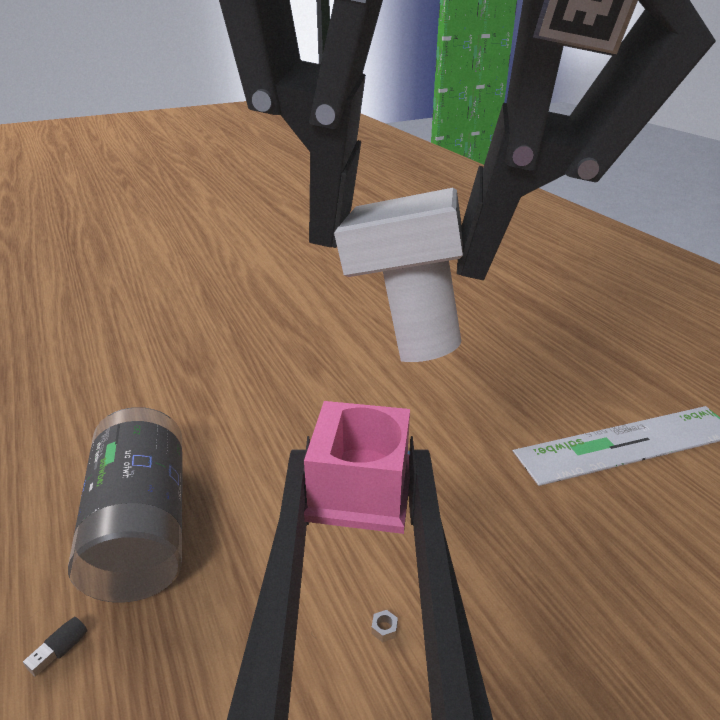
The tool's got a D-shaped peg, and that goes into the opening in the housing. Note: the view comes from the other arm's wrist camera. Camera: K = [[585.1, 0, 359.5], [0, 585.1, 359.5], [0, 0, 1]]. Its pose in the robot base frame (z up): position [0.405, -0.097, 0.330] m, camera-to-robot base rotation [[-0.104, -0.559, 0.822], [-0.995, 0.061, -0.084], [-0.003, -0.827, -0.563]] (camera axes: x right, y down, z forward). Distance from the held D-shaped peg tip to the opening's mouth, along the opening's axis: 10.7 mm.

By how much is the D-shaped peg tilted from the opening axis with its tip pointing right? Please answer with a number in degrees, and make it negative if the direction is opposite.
13
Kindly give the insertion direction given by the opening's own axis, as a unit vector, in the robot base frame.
[-0.01, 0.00, -1.00]
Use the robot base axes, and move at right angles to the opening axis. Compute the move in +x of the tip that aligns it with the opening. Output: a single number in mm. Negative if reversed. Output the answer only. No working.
-26
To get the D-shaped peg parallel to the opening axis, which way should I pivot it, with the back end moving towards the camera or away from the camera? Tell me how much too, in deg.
10 deg towards
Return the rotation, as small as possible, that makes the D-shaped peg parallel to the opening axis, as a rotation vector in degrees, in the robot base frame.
[11, -11, 0]
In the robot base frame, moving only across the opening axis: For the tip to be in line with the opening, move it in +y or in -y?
+y
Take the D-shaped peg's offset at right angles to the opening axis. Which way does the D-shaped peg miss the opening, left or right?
right
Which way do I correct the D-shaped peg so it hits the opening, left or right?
left
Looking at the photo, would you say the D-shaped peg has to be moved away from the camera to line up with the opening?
No
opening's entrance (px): (360, 433)
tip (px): (424, 345)
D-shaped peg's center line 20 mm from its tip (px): (413, 284)
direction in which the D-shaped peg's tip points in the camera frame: [0.21, 0.90, 0.39]
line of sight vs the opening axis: 49 deg
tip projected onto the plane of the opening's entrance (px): (422, 374)
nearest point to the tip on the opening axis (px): (359, 403)
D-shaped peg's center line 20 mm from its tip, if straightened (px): (428, 287)
